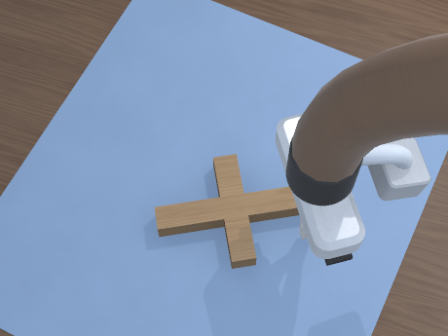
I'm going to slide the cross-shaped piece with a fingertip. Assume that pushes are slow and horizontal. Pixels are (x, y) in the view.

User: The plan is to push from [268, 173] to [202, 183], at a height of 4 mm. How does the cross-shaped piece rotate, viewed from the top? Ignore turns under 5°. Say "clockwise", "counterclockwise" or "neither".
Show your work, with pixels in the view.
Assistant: In the view, it goes mostly left.
The center of mass is at [234, 210].
The push's line passes above the center of mass.
Pushing left, above the center of mass, turns it counterclockwise.
Answer: counterclockwise
